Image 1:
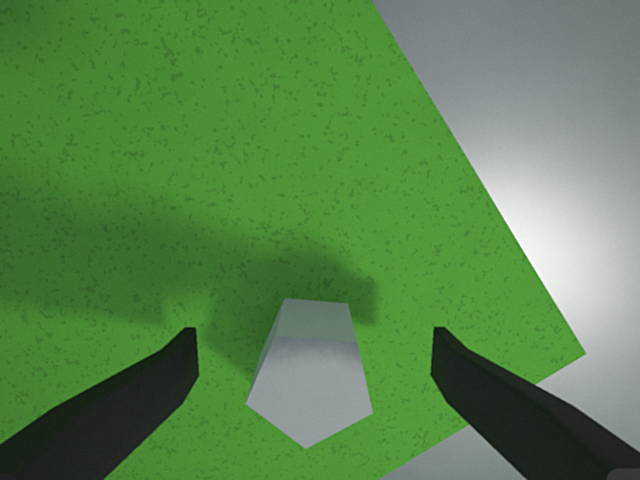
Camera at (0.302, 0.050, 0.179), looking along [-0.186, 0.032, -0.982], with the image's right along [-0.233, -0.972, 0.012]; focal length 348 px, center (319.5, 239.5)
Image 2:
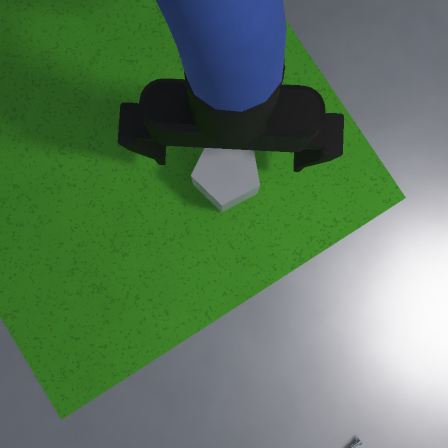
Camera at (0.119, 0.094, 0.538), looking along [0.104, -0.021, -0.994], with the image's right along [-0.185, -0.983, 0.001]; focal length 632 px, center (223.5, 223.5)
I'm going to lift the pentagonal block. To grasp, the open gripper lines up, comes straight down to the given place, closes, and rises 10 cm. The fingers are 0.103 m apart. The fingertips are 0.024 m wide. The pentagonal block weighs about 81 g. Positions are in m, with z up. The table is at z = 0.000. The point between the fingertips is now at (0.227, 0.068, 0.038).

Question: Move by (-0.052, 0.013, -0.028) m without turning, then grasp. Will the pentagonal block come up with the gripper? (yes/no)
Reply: no

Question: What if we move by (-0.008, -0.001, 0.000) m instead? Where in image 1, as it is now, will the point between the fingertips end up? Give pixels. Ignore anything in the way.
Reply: (322, 367)

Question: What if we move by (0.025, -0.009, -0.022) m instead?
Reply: (321, 279)

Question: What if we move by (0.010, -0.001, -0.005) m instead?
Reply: (312, 326)

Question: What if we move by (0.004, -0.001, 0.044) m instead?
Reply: (316, 408)

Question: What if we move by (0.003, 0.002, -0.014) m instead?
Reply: (310, 333)

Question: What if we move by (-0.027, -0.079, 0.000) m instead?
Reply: (500, 367)
